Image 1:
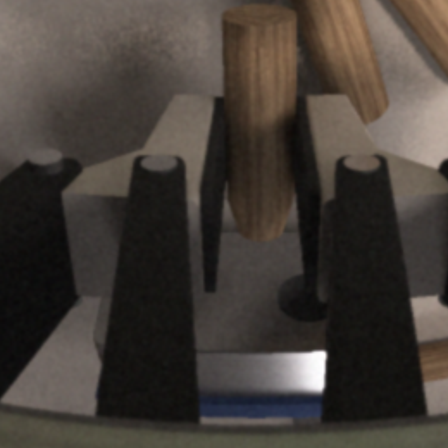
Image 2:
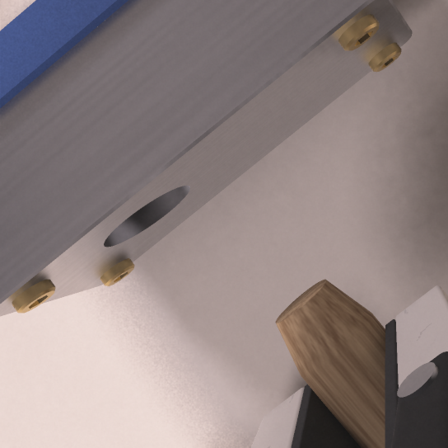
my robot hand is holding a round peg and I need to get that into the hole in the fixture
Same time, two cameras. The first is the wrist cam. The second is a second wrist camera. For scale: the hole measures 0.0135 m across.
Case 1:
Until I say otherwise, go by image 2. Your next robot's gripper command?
Swing the round peg's back end 3 deg to the left and 9 deg toward the viewer, pivoting on its tip. Shift the round peg 9.3 mm to the left and 3.4 mm away from the viewer. Then guide it straight in.
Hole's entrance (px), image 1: [309, 297]
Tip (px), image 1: [260, 228]
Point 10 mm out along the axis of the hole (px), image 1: [311, 266]
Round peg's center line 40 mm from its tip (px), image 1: [259, 25]
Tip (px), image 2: [300, 300]
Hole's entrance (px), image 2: [148, 216]
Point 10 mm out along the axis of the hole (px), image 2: [191, 276]
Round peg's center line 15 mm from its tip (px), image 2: [373, 387]
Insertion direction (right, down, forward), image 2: [-0.61, -0.79, 0.09]
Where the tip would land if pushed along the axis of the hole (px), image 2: [203, 170]
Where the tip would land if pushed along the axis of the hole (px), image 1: [260, 298]
